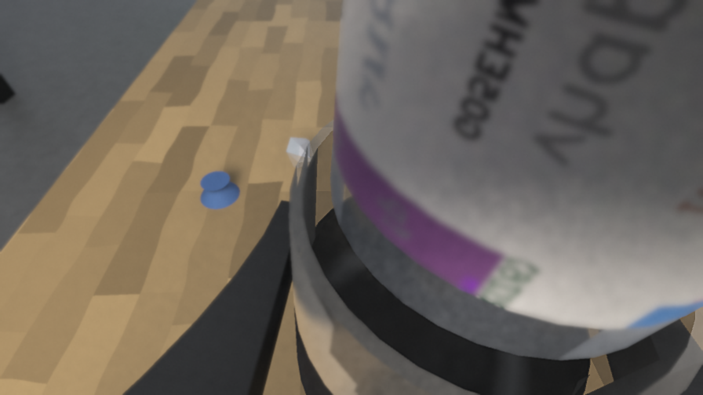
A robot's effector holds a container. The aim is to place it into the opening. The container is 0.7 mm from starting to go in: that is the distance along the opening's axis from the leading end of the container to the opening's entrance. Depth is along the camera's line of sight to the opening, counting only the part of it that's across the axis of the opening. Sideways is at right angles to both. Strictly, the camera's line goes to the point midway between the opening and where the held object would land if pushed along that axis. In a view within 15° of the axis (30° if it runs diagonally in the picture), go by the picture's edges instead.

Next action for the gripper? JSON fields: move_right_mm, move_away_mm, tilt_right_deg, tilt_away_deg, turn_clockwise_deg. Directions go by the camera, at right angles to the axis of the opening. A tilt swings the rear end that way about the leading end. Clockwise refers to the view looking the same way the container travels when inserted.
{"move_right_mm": 0.0, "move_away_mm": 0.0, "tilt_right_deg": 0, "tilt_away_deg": 0, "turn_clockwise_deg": 0}
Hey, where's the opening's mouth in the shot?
[487, 199]
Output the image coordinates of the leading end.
[488, 197]
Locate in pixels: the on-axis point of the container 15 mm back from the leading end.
[530, 121]
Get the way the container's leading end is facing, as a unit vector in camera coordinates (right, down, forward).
[-0.09, 0.68, 0.73]
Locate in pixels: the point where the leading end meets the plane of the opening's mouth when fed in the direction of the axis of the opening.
[487, 199]
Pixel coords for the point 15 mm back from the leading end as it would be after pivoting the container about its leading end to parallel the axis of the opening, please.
[530, 121]
